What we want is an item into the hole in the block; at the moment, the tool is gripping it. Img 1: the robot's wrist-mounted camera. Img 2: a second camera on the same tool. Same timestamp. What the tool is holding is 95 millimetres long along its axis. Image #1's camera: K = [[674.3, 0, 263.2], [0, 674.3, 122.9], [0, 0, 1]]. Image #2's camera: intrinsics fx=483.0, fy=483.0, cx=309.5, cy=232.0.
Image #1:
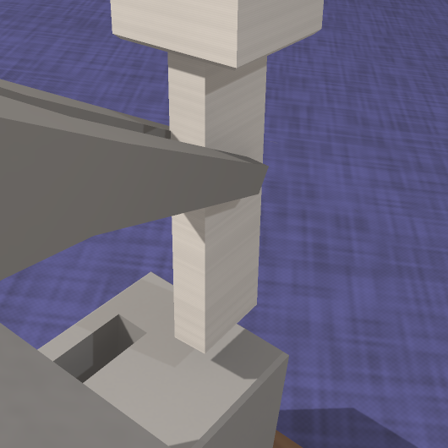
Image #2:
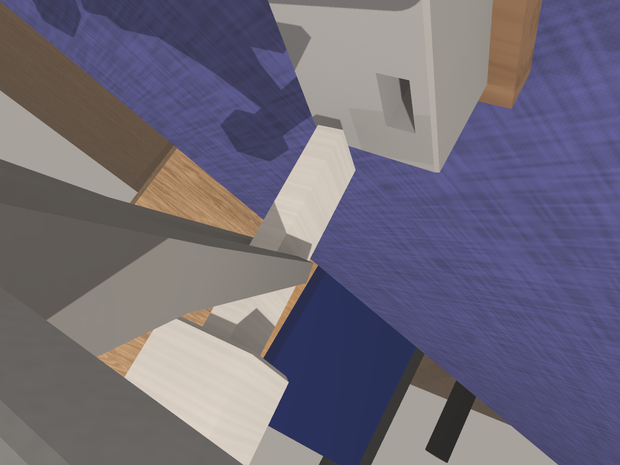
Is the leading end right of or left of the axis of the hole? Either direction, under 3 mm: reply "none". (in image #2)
Left

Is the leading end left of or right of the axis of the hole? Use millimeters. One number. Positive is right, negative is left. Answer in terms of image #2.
-8

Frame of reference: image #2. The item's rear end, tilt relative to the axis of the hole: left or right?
Right

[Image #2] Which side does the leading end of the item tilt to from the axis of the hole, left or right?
Left

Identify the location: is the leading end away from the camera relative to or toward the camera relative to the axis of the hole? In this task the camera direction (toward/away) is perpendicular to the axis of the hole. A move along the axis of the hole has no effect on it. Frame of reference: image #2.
Away

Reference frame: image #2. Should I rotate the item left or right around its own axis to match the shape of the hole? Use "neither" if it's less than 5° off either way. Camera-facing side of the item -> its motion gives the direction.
neither

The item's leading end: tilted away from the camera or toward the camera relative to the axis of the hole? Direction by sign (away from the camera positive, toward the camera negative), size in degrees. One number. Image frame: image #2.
3.2
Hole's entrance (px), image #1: [100, 347]
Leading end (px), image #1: [217, 320]
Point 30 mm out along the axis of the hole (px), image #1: [100, 236]
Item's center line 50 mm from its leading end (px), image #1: [219, 114]
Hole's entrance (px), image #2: [396, 104]
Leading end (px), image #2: [337, 148]
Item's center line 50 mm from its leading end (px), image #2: [259, 292]
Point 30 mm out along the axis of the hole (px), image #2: [341, 196]
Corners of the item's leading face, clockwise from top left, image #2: [318, 124], [343, 129], [355, 170], [332, 164]
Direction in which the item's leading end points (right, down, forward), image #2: [0.44, -0.83, 0.35]
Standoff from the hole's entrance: 7 mm
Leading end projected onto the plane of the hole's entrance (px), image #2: [348, 130]
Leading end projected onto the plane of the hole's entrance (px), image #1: [214, 344]
